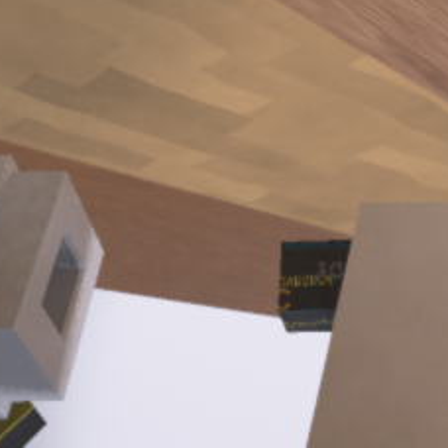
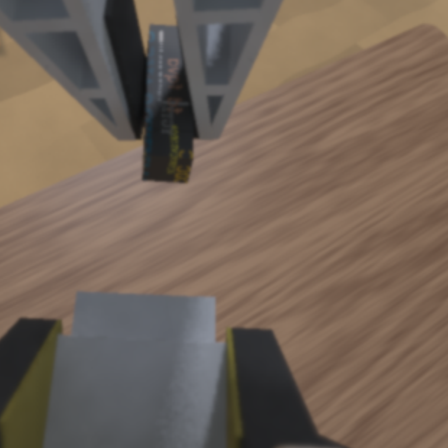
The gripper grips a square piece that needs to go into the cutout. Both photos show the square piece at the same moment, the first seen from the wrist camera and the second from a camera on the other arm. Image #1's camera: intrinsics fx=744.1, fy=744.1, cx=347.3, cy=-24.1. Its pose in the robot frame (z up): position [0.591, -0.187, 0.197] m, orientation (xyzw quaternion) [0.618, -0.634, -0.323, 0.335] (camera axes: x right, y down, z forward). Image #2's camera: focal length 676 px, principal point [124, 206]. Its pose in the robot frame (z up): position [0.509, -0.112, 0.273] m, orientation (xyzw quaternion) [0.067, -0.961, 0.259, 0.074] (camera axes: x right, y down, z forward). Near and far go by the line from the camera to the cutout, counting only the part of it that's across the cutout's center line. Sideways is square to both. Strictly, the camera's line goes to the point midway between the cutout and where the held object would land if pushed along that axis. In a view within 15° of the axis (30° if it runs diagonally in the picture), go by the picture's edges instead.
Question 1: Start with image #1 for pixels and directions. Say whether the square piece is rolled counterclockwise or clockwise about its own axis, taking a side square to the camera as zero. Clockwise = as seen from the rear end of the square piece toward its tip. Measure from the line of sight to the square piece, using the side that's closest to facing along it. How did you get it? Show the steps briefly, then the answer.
Across its tip, its midline runs from [282, 322] to [285, 254]
Square to the camera, that would run from [283, 323] to [284, 252]
So it's rolled about 20° clockwise
So: clockwise
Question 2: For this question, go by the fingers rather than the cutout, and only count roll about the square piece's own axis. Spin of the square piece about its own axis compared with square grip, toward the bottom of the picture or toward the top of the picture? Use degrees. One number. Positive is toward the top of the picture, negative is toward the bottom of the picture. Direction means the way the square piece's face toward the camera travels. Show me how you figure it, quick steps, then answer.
Across its tip, its midline runs from [282, 322] to [285, 254]
Square in the fingers, that would run from [281, 318] to [286, 258]
So it's rolled about 12° toward the bottom of the picture
So: -12
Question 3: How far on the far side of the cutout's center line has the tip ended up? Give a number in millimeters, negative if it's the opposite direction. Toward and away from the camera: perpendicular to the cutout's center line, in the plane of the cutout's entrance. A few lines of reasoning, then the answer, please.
Image #1: tip at [284, 287], cutout at [65, 284]
Image #2: tip at [167, 169], cutout at [148, 318]
Let g be the gap along the axis, d the offset away from image #1's camera, and s the offset downward in image #1
s ≈ 0.7 mm
In image #1 it looks 26.4 mm out along the axis: 0.93 g + 0.35 d = 26.4
In image #2 it looks 1.5 mm across the axis (right is positive): 0.92 d + 0.39 s = 1.5
Solving: g = 27.9 mm, d = 1.3 mm
So: +1.3
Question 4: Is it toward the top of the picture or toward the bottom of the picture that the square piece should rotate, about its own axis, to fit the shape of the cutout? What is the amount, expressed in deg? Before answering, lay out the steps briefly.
Across its tip, its midline runs from [282, 322] to [285, 254]
Matched to the cutout, that would run from [281, 320] to [286, 256]
So it's rolled about 7° toward the bottom of the picture
So: up, 7°
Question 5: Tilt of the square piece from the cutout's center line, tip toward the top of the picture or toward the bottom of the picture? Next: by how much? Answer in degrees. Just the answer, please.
down, 1°
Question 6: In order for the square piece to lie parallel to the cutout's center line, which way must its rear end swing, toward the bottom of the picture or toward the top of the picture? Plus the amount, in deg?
down, 1°
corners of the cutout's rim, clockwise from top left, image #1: [65, 233], [83, 268], [64, 336], [43, 302]
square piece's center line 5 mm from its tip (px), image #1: [323, 286]
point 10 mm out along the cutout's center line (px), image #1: [143, 283]
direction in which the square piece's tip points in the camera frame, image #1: [-1.00, 0.05, 0.04]
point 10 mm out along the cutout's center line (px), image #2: [152, 260]
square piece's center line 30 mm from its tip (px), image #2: [169, 42]
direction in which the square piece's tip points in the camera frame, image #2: [-0.04, 0.87, -0.49]
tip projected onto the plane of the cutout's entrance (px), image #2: [158, 319]
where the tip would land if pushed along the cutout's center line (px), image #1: [68, 290]
